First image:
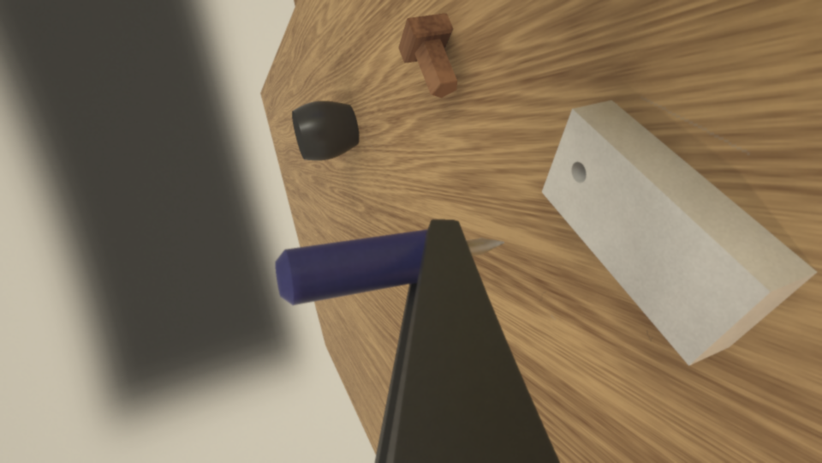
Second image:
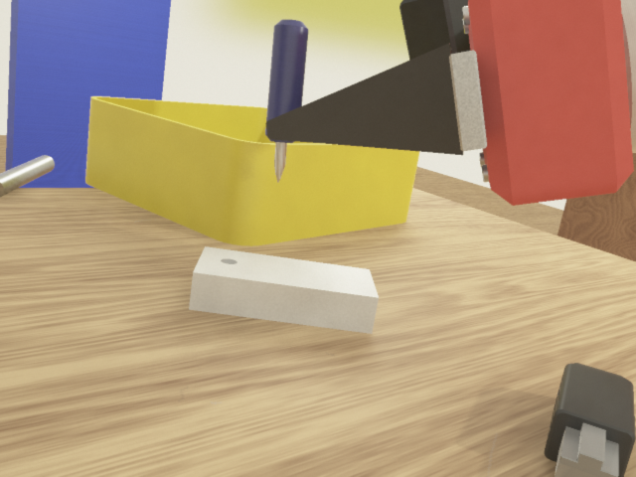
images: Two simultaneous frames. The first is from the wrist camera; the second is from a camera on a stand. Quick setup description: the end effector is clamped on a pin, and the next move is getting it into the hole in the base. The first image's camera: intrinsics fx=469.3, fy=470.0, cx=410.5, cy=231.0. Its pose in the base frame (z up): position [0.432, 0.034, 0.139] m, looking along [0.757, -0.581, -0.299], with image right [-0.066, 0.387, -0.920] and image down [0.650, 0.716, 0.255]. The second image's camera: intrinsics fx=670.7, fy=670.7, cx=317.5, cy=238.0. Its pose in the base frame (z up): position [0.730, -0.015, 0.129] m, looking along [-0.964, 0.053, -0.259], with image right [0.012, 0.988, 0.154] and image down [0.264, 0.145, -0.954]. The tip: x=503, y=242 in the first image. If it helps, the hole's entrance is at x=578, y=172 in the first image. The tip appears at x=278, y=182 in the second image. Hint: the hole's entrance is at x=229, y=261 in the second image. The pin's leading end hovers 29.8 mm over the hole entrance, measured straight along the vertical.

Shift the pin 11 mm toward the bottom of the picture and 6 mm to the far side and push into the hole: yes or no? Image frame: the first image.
No. That move goes the wrong way. Swing the pin's back end 7° toward the bottom of the picture and 4° to the far side, pivoting on its tip. Move the pin 11 mm toward the top of the picture and 6 mm to the far side. Then slide it straight in.
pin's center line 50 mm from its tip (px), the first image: x=281, y=278
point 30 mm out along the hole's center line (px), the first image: x=478, y=199
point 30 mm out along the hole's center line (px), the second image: x=240, y=174
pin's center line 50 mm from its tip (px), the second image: x=291, y=23
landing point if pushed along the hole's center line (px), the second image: x=265, y=268
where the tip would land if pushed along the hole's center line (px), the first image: x=606, y=211
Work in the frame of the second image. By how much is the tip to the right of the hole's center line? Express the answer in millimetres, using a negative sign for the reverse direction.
13
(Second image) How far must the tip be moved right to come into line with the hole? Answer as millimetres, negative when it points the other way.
-13
